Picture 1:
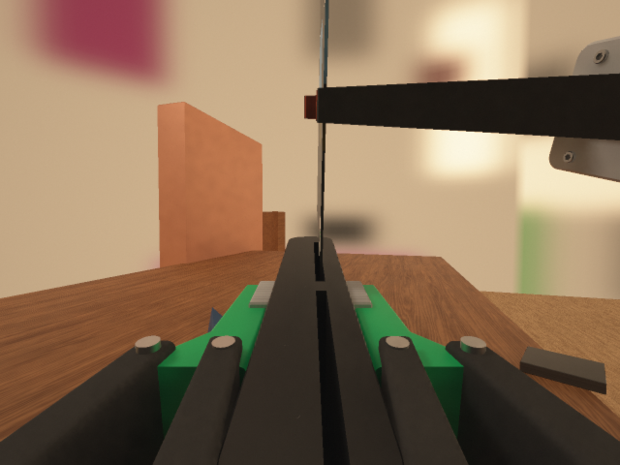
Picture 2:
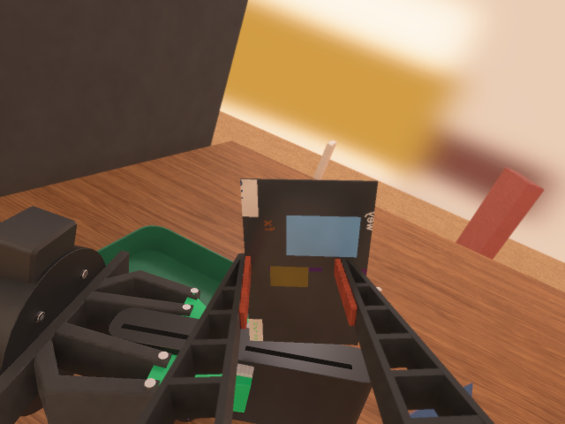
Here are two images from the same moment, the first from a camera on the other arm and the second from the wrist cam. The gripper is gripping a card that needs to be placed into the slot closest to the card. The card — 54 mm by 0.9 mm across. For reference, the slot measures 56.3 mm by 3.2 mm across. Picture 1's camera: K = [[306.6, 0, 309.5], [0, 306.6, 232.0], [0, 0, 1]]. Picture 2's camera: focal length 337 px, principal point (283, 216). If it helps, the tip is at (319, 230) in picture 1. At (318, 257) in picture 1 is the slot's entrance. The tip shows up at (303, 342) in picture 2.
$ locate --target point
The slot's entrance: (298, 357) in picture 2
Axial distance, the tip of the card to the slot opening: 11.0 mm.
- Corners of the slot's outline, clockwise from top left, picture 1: (313, 241), (319, 241), (325, 281), (315, 281)
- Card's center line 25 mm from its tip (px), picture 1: (320, 168)
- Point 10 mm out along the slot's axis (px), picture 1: (318, 233)
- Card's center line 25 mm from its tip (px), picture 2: (304, 303)
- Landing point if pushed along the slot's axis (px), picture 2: (299, 358)
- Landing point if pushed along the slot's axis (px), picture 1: (319, 257)
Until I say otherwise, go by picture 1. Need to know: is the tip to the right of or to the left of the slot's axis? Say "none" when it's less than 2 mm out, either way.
none
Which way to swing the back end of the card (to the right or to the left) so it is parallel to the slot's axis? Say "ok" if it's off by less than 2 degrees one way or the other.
ok
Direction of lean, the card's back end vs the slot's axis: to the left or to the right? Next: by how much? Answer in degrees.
0.7 degrees right
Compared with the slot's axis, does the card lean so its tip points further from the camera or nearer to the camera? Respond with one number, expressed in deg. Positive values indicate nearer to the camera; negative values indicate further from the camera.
-10.5
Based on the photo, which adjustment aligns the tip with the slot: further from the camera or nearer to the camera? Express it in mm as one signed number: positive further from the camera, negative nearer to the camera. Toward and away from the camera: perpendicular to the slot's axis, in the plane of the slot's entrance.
0
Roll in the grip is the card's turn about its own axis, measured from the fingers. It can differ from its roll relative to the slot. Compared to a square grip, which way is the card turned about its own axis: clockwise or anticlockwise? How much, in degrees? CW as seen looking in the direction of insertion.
5.7 degrees clockwise
